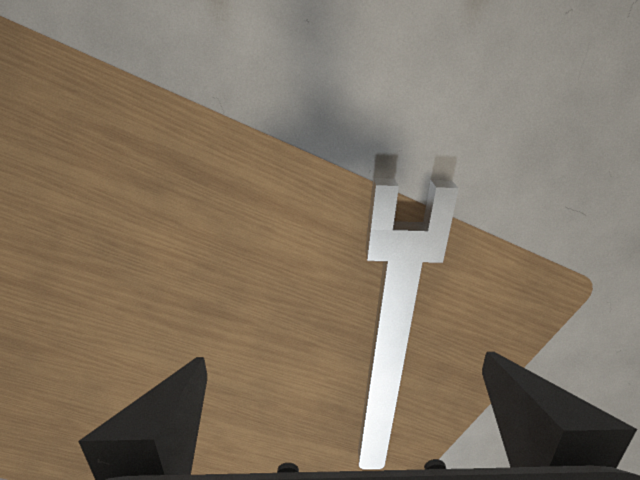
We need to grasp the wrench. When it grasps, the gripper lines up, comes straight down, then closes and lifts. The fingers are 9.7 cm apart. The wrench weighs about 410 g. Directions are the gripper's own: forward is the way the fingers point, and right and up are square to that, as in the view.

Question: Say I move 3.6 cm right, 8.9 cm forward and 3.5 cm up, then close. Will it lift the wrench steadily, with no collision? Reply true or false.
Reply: false
